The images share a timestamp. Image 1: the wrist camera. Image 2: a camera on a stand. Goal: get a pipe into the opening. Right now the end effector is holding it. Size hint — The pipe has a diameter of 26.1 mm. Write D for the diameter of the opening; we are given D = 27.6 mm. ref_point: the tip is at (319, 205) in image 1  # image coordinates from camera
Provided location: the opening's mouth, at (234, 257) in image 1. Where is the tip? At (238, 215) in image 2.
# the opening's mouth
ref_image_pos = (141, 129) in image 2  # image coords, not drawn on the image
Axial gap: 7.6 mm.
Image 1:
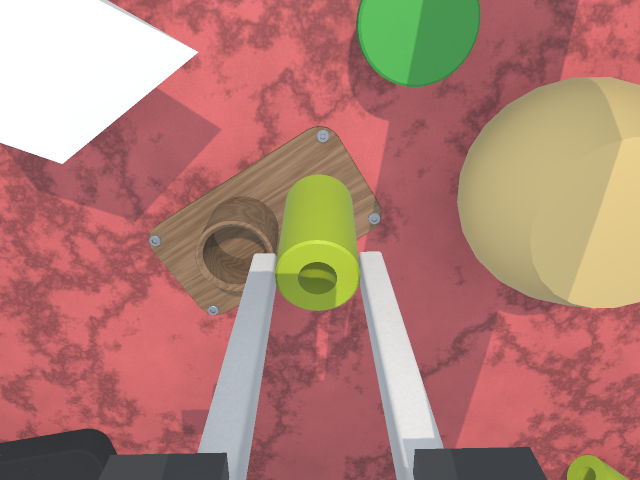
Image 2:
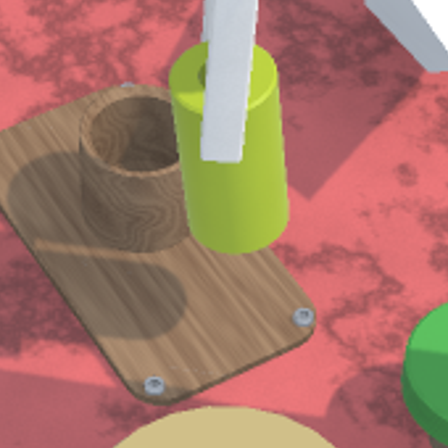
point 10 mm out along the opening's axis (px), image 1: (230, 268)
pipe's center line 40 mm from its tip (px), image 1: (317, 260)
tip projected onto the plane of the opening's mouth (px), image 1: (318, 199)
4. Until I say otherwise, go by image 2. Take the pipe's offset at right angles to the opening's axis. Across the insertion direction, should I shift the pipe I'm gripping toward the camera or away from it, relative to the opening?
I should shift it away from the camera.
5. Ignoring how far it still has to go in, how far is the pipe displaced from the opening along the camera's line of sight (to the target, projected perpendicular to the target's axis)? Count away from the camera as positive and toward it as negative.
-36.1 mm
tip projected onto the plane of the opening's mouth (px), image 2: (237, 234)
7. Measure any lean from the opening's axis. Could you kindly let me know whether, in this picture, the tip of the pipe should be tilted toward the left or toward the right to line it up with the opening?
The tip should be tilted toward the left.
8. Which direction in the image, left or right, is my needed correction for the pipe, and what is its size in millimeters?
Left, 26.0 mm
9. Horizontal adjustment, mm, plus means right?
-26.0 mm
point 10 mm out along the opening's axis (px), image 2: (141, 103)
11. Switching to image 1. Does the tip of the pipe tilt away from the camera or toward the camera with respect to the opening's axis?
toward
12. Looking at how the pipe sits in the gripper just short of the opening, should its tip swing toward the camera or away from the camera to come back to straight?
Its tip should swing 6° away from the camera.
